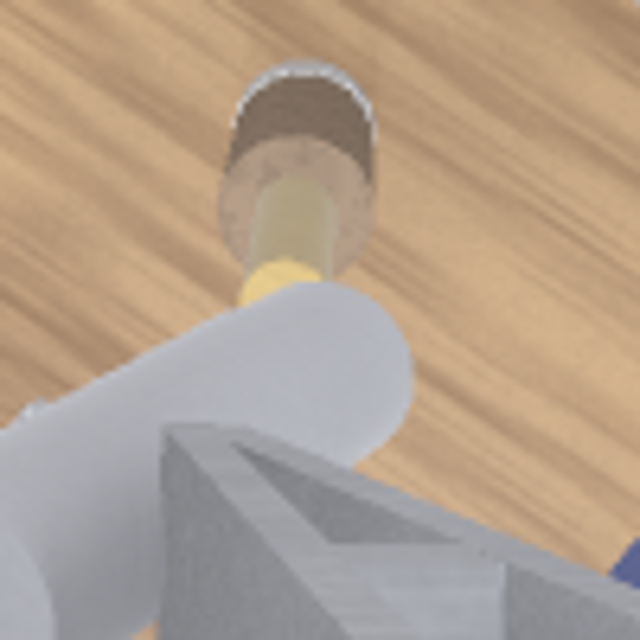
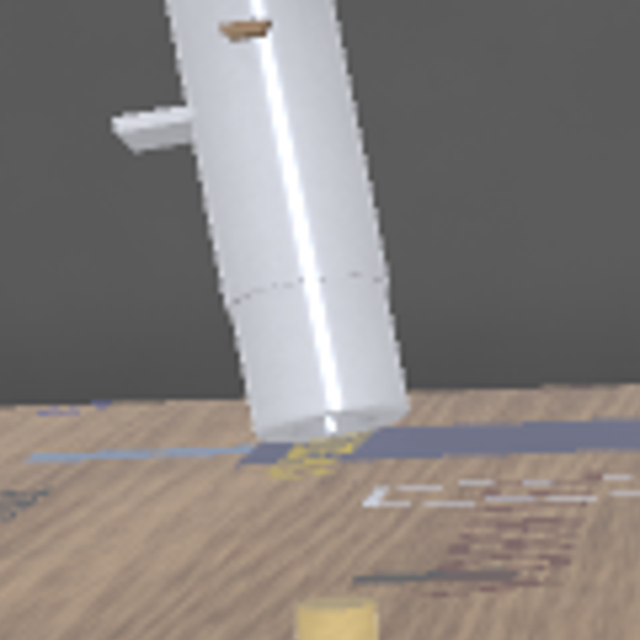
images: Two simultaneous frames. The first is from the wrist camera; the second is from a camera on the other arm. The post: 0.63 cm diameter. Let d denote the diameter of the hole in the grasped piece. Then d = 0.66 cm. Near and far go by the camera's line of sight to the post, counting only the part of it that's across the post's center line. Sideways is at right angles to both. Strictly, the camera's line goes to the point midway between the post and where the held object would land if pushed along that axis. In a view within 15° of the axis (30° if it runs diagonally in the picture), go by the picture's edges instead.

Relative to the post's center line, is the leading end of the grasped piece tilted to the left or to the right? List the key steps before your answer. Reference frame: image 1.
Leading end at (324, 369)
30 mm back along its center line: (142, 484)
If it were straight, that would be at (318, 513)
The difference has a component of 177.7 px to the left
At about 18.67 px/mm, that's 177.7 / 18.67 = 9.5 mm
Its rear end leans asin(9.5 / 30) = 18° that way, so its leading end points to the right
=> Right

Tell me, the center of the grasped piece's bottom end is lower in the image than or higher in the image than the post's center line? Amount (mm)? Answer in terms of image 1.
Lower, 0.6 mm

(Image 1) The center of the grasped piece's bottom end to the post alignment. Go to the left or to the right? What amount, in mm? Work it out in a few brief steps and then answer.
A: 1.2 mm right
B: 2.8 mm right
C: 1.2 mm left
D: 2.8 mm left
Leading end at (324, 369), post at (285, 303)
Gap along the axis ≈ 15.1 mm
Pushed straight on, it lands at (326, 313)
Its miss has a component of 41.5 px to the right
Scale that way ≈ 14.69 px/mm
Offset = 41.5 / 14.69 = 2.8 mm
=> D
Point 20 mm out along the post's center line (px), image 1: (277, 378)
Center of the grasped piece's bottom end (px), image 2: (333, 425)
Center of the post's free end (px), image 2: (336, 603)
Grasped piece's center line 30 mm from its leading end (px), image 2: (264, 70)
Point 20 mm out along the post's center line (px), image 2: (321, 361)
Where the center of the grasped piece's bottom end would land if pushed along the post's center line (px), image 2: (345, 608)
